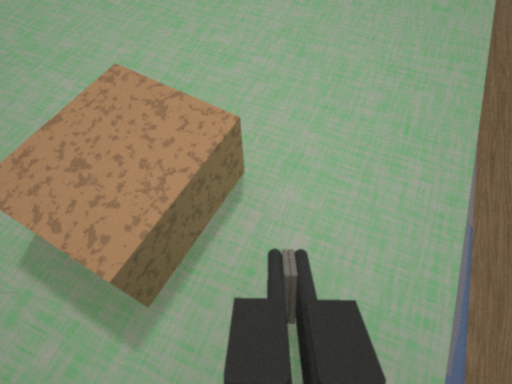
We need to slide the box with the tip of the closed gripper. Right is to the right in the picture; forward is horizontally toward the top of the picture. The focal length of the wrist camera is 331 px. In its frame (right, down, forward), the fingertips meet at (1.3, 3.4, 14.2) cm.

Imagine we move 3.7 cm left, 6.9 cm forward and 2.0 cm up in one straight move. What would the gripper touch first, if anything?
The box

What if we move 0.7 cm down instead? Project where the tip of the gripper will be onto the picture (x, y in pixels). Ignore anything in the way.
(285, 276)

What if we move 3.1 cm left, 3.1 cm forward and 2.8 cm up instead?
(209, 177)

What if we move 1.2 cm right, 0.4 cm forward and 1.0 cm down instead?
(310, 269)
